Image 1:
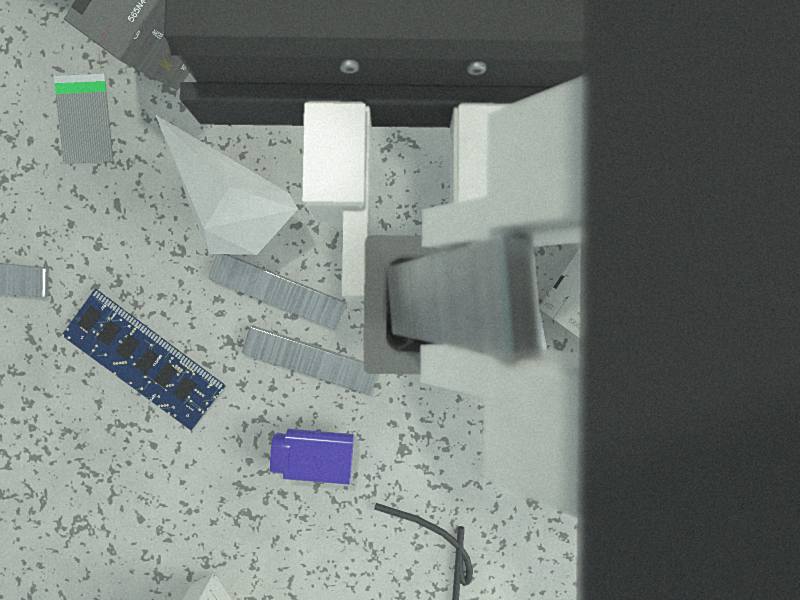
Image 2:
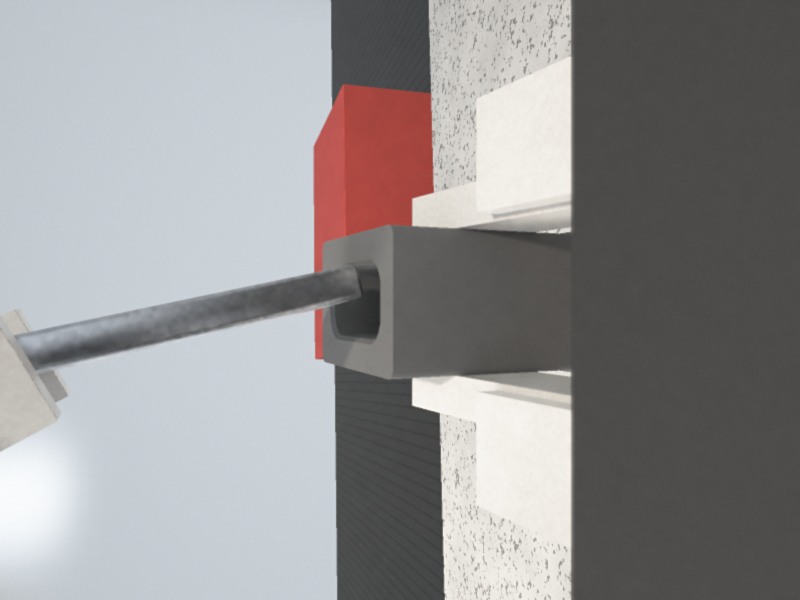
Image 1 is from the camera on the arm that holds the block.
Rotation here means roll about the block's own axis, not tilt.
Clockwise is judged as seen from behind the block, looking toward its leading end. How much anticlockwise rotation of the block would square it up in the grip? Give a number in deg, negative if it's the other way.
-6
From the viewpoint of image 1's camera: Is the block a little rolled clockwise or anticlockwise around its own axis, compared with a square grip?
Anticlockwise
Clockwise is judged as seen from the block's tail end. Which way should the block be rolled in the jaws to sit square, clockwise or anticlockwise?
Clockwise
